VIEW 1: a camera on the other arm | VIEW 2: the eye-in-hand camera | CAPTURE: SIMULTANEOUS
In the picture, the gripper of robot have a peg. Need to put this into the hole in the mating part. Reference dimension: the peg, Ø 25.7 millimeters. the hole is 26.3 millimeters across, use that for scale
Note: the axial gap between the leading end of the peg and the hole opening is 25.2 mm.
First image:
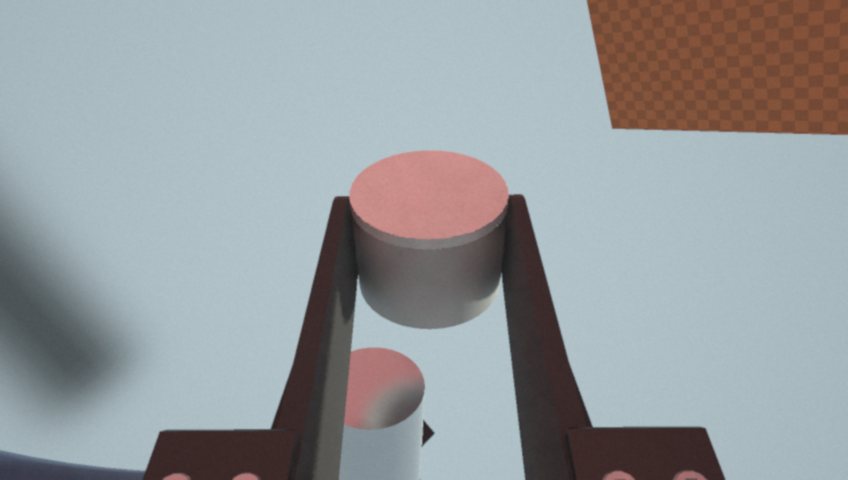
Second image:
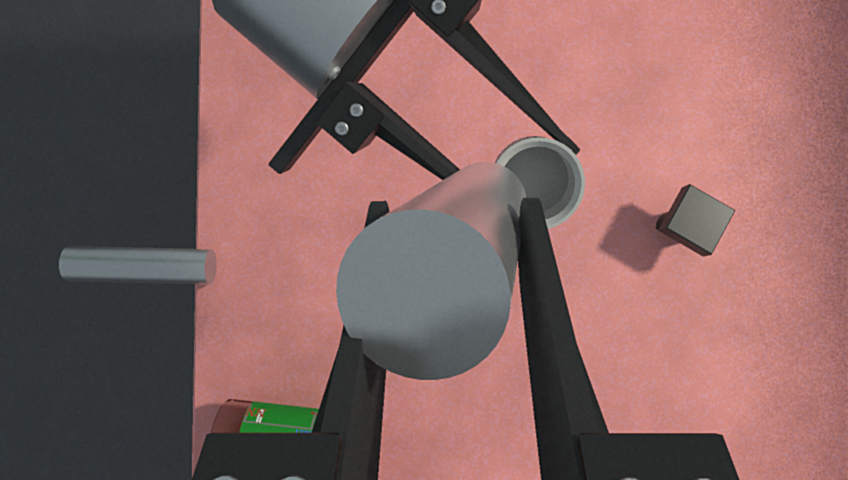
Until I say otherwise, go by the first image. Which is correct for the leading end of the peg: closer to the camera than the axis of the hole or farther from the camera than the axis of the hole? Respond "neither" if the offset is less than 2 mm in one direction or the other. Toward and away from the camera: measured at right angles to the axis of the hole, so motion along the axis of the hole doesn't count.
Closer
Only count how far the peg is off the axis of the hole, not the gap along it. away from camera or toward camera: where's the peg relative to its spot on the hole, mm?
toward camera, 10.2 mm
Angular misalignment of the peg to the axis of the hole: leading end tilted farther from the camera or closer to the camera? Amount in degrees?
Farther, 3°
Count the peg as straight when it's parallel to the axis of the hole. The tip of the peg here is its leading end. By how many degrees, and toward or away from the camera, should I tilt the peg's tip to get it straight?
3 degrees, toward the camera.
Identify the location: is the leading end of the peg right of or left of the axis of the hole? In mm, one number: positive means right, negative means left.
-15.1
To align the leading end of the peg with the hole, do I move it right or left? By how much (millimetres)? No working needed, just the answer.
Right, 15.1 mm
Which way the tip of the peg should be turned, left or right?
It should be turned to the left.
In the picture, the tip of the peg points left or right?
right
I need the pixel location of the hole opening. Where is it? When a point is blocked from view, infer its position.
[429, 277]
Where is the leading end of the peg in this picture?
[372, 385]
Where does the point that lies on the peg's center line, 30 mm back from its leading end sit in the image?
[374, 458]
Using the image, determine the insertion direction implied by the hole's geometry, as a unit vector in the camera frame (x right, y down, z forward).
[-0.02, -0.77, -0.63]
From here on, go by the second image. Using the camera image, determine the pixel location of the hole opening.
[537, 184]
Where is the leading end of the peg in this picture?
[484, 203]
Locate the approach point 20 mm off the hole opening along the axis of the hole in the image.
[542, 191]
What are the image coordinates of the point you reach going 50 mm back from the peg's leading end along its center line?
[464, 232]
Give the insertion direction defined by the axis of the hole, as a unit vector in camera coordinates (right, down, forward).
[0.12, -0.21, 0.97]
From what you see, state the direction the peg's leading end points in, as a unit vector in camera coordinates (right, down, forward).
[0.19, -0.21, 0.96]
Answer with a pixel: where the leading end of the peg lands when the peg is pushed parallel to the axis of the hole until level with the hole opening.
[485, 193]
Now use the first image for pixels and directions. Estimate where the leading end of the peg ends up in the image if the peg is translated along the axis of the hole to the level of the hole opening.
[364, 313]
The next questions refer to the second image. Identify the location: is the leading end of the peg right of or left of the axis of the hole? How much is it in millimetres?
Left, 17.9 mm
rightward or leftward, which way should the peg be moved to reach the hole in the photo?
rightward
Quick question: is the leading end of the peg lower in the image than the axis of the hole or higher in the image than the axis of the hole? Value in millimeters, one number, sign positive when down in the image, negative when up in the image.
3.4
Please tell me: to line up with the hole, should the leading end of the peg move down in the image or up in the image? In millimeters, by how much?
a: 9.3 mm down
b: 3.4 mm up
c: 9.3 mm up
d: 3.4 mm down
b
